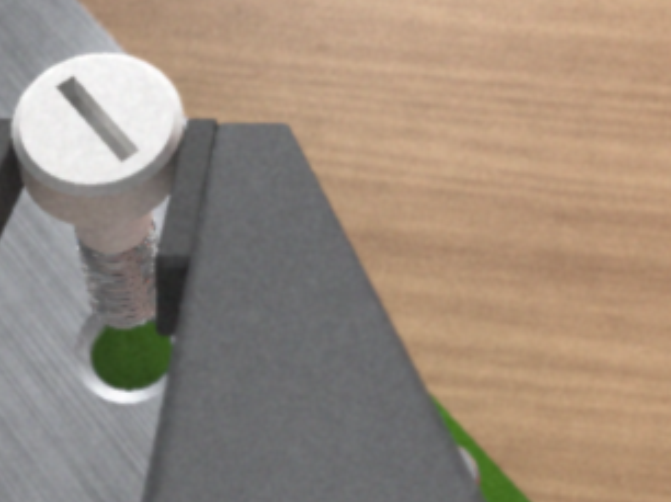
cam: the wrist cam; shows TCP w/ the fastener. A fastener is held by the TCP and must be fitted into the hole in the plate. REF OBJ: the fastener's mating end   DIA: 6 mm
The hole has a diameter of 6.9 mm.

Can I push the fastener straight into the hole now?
Yes. It's lined up and straight, so push it straight in.

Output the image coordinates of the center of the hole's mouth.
[131, 348]

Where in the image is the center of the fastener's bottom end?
[126, 295]

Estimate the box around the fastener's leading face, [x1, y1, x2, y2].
[89, 262, 163, 329]

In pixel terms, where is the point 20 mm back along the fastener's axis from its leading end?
[103, 156]

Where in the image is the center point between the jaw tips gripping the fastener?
[107, 149]

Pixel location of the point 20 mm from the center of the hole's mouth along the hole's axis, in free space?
[107, 226]

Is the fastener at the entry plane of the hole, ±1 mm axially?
No

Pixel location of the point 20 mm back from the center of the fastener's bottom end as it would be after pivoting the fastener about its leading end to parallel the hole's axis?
[100, 157]

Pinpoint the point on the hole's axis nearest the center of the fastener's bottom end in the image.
[120, 295]

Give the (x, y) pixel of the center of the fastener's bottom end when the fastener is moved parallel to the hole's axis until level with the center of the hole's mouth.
[136, 348]
